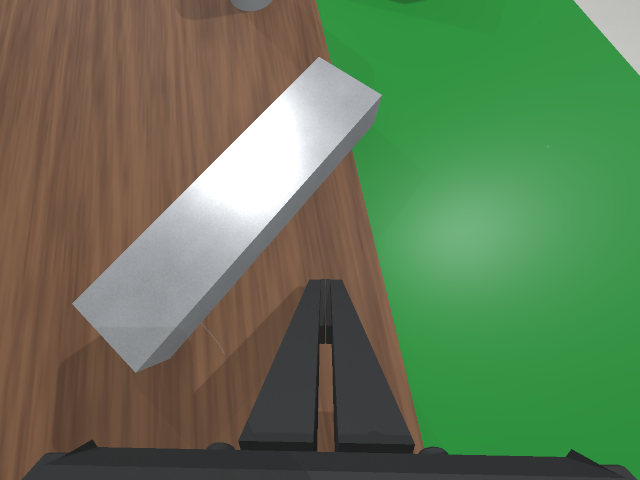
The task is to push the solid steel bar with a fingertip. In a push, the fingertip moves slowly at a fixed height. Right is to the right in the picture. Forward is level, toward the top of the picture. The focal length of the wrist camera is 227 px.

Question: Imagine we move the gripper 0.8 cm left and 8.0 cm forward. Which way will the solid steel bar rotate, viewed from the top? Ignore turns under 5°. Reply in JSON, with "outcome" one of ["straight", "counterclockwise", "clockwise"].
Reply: {"outcome": "counterclockwise"}
